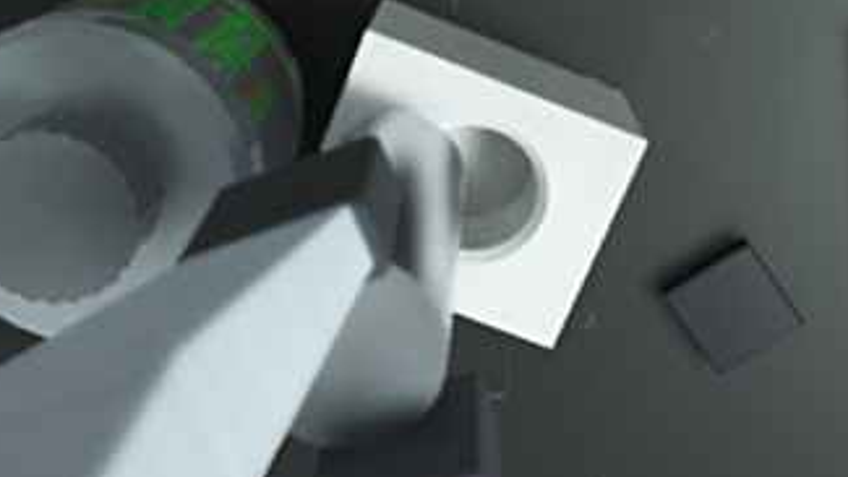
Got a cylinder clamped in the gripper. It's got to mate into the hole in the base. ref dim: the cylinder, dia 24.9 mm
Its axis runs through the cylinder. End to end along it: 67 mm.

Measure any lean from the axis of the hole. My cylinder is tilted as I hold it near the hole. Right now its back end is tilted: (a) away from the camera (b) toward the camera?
b

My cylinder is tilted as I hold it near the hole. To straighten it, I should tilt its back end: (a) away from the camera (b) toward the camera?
a

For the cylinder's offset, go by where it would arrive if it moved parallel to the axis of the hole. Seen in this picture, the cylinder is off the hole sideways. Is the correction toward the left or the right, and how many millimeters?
Toward the right, 14 mm

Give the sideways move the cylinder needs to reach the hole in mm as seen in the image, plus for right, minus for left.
+14 mm

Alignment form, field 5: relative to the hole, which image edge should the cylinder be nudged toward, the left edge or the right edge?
Right edge

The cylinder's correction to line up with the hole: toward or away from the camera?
Away
